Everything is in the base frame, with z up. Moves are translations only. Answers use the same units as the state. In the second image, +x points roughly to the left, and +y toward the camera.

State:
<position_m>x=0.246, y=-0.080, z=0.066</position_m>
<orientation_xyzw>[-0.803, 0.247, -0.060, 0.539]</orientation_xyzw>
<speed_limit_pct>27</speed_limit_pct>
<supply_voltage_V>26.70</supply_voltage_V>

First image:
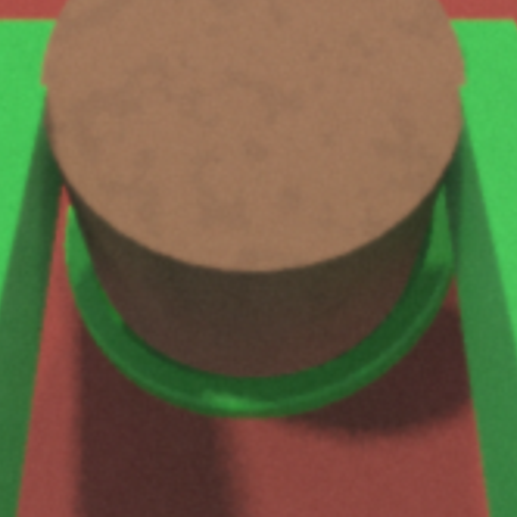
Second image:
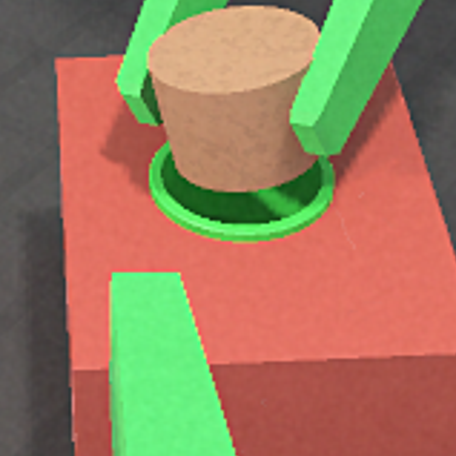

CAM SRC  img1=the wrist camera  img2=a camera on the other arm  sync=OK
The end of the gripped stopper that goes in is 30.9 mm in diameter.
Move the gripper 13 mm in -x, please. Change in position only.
x=-0.013, y=0.000, z=0.000

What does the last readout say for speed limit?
27%

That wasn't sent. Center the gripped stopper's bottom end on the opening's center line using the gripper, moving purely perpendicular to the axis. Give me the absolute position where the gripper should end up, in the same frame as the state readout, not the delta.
x=0.247, y=-0.078, z=0.066
